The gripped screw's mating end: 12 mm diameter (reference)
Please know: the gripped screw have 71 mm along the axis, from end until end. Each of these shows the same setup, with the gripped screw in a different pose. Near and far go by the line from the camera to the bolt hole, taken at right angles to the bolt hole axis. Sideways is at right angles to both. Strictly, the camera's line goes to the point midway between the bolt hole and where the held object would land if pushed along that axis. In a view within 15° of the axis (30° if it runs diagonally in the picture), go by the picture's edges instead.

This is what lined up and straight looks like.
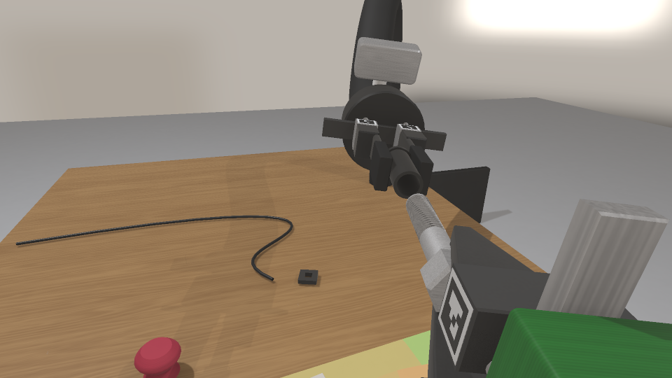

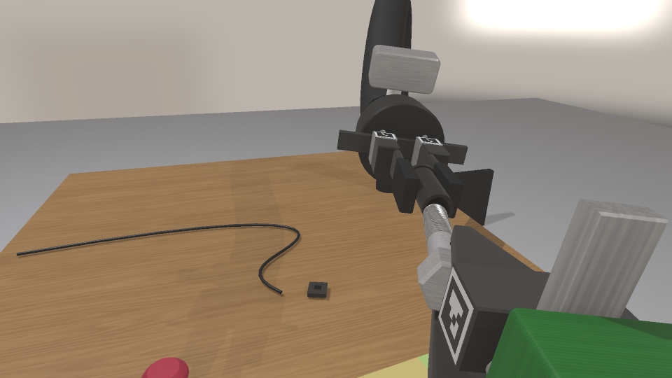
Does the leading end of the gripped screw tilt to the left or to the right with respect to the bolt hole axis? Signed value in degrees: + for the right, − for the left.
+5
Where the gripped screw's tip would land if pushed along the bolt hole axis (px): (430, 207)
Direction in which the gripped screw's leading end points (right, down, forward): [0.16, -0.29, 0.94]

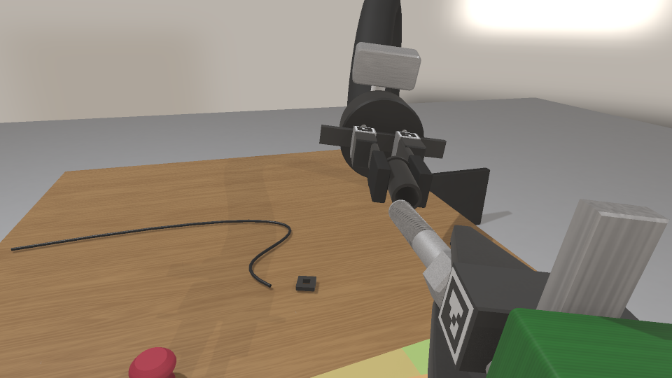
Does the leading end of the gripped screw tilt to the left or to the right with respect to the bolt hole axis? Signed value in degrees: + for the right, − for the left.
-9
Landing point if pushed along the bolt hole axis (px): (394, 195)
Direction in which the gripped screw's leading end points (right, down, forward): [-0.16, -0.33, 0.93]

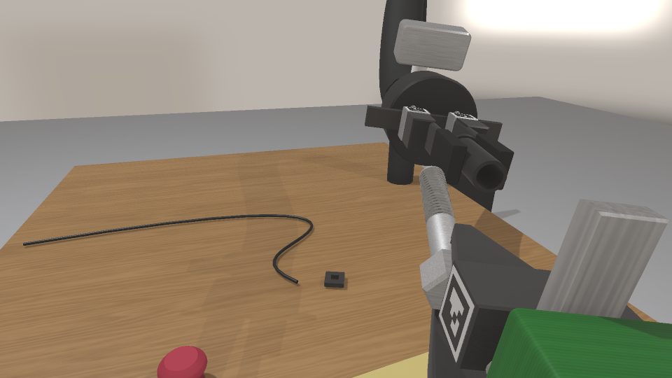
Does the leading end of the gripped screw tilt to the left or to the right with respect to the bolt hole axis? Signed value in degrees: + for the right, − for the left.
+5
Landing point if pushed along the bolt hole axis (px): (430, 174)
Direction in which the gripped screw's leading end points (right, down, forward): [0.09, -0.59, 0.80]
